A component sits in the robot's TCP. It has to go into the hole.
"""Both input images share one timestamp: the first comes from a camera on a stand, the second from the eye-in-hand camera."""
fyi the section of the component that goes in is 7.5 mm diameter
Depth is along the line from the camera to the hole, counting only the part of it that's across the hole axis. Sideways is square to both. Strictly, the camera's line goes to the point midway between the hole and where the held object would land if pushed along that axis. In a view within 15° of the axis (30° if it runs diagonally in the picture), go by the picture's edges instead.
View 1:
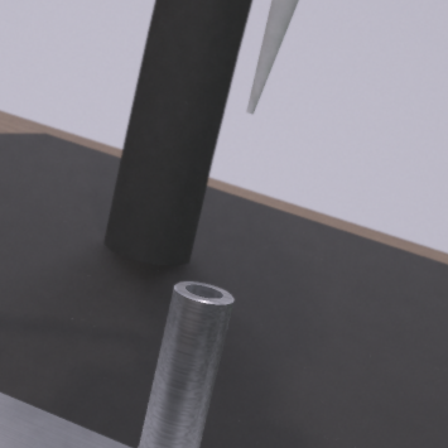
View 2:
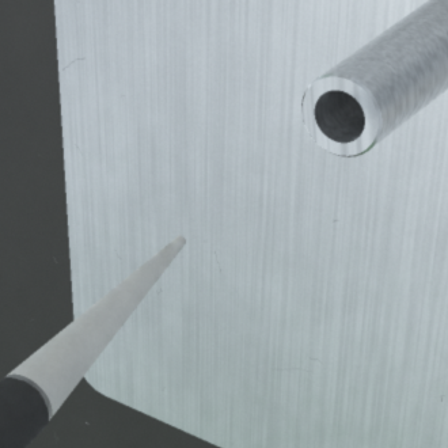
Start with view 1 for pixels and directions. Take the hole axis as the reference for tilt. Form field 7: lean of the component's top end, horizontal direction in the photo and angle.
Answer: Right, 4.5°
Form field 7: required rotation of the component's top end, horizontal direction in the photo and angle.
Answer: Left, 4.5°
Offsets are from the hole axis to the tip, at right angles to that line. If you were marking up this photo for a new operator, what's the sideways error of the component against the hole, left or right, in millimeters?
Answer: Right, 1 mm
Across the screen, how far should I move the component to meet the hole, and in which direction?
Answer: 1 mm to the left
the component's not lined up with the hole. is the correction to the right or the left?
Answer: to the left
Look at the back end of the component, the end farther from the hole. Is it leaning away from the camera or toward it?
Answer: Away
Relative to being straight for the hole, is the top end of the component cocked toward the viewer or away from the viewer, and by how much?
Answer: Away from the viewer, 5.4°
